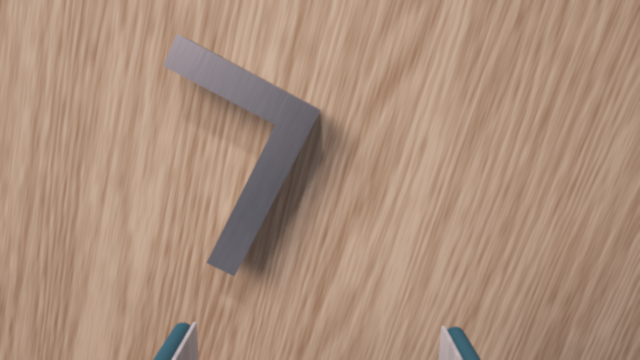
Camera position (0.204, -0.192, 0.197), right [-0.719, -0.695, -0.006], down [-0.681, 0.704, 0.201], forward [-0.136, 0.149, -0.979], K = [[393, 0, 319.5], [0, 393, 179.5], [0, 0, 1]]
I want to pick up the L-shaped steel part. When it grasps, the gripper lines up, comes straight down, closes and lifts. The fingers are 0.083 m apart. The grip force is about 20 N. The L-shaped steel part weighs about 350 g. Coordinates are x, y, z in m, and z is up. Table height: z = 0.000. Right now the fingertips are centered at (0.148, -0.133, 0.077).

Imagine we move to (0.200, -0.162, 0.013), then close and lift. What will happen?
It's held firmly, and lifts cleanly.

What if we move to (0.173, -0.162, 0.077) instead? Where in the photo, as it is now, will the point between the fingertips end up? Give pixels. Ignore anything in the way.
(326, 237)

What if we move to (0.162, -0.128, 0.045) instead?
(288, 282)

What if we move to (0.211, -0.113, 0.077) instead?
(140, 262)

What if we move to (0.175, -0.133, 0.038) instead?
(275, 248)

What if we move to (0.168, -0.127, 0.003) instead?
(285, 240)
